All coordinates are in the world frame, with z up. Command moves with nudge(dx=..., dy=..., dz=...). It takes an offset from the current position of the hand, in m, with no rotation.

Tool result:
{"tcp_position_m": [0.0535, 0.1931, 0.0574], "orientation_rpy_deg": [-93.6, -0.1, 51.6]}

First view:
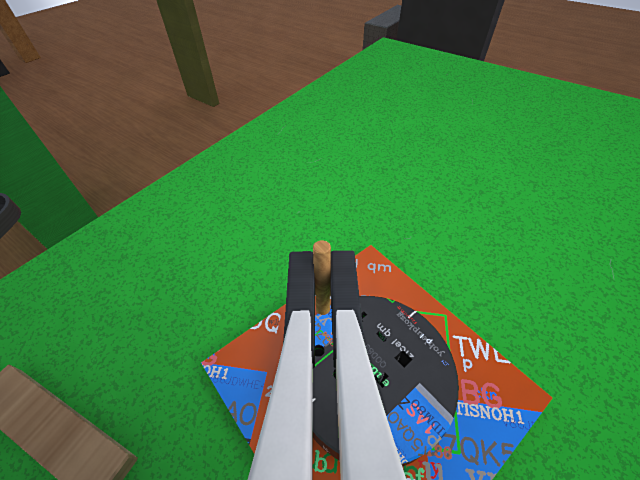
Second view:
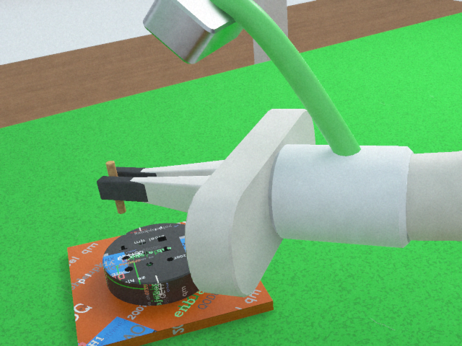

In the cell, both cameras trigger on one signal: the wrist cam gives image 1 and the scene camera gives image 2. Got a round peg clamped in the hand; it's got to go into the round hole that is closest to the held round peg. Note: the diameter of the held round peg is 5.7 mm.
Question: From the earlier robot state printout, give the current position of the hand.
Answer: [0.0535, 0.1931, 0.0574]
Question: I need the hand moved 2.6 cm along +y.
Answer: nudge(dx=0.0000, dy=0.0260, dz=0.0000)
